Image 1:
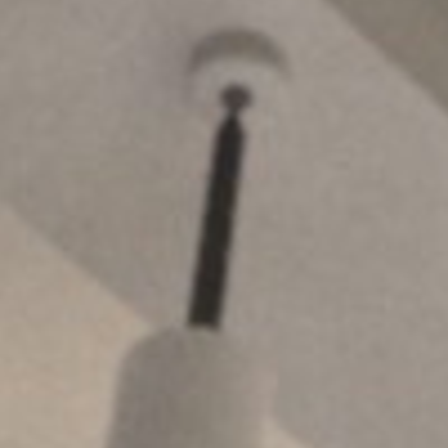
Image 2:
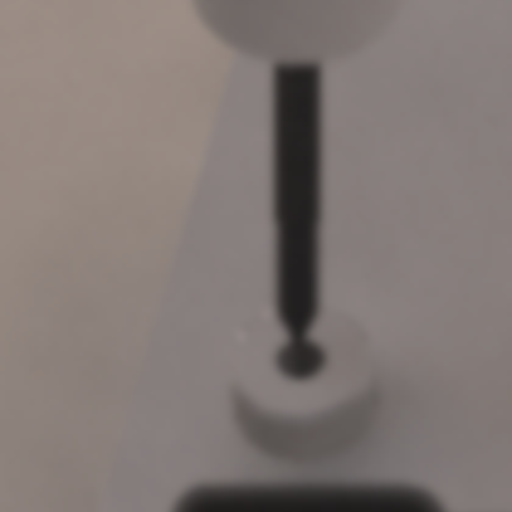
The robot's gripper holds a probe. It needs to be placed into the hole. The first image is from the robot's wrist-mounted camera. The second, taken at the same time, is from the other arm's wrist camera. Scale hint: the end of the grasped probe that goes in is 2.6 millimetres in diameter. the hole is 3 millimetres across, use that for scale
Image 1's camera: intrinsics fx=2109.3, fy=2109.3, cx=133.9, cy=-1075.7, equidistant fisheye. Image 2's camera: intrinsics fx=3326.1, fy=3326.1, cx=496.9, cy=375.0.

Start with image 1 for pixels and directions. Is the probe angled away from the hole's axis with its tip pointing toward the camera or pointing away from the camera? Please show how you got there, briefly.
If it were straight, the probe would be seen about 38° from end-on
It's seen about 42° from end-on
Its tail end leans 42 - 38 = 4° away from the camera, so its tip points toward the camera
So: Toward
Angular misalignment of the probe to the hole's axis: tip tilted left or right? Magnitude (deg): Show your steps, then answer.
Tip at (234, 107)
30 mm back along its center line: (199, 356)
If it were straight, that would be at (214, 339)
The difference has a component of 13.8 px left
At about 13.66 px/mm, that's 13.8 / 13.66 = 1.0 mm
Its tail end leans asin(1.0 / 30) = 2° that way, so its tip points right
So: Right, 2°
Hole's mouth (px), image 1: (236, 97)
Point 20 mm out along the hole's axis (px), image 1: (223, 244)
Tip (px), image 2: (297, 346)
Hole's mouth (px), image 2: (300, 359)
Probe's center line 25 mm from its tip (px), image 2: (297, 72)
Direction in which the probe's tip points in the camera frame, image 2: [-0.05, 0.58, 0.81]
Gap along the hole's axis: 1.6 mm
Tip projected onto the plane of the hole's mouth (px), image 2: (299, 361)
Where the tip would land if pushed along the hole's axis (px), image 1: (235, 96)
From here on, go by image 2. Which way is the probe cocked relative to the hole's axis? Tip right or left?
Left
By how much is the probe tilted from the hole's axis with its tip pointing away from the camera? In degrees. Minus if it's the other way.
0
